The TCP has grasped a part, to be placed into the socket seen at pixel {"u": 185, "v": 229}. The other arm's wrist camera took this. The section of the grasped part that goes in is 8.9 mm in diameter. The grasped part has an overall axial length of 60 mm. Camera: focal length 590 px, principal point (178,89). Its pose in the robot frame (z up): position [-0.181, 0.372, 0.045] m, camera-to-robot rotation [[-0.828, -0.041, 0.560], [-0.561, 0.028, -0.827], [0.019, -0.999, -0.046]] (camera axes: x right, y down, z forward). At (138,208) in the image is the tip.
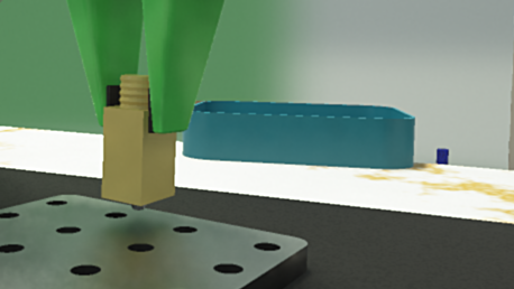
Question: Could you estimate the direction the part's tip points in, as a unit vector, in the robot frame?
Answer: [0.02, -0.01, -1.00]
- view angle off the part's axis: 75 degrees
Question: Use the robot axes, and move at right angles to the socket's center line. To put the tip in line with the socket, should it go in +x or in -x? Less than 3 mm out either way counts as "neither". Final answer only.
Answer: -x
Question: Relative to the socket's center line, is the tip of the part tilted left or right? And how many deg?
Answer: left, 1 degree
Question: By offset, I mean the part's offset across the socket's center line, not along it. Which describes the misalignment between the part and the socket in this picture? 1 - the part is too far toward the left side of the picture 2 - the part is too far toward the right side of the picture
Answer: 1
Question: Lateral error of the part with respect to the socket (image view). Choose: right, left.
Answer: Left
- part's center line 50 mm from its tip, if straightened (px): (140,97)
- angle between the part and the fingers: 2 degrees
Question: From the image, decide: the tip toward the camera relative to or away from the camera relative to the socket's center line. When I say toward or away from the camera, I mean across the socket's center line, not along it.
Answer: away
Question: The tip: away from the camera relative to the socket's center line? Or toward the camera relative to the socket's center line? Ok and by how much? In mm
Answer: away, 21.5 mm
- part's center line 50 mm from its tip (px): (141,98)
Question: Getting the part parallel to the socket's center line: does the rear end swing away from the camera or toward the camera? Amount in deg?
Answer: away, 1 degree
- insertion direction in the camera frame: [-0.02, 1.00, 0.05]
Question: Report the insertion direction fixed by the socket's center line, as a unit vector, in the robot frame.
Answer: [0.00, 0.00, -1.00]
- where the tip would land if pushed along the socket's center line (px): (138,215)
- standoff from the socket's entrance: 3.0 mm
